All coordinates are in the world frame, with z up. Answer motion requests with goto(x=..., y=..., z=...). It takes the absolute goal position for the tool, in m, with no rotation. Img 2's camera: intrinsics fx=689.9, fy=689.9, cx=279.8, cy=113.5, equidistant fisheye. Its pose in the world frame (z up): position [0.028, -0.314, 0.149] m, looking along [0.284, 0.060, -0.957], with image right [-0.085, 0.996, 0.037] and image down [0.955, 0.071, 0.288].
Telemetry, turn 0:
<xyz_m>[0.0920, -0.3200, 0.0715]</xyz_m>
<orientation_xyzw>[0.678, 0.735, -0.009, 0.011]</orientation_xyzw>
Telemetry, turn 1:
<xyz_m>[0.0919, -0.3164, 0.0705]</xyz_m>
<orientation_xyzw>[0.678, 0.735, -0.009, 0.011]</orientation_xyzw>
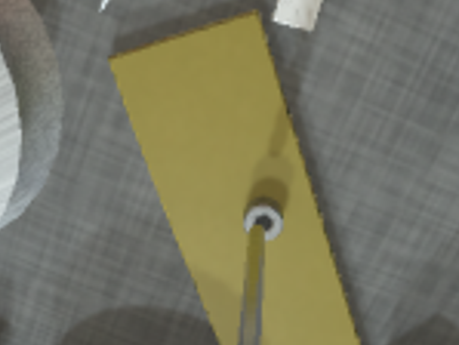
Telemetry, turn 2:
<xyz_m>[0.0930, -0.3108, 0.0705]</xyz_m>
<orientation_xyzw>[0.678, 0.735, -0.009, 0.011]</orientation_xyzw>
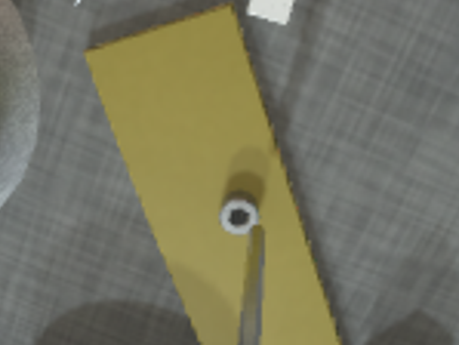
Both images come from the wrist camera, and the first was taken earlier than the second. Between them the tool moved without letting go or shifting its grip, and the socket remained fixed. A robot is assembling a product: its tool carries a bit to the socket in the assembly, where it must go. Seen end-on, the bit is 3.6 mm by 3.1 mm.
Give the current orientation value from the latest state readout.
[0.678, 0.735, -0.009, 0.011]
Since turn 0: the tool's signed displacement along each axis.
[0.0010, 0.0092, -0.0010]
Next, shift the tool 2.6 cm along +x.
goto(x=0.1190, y=-0.3108, z=0.0705)
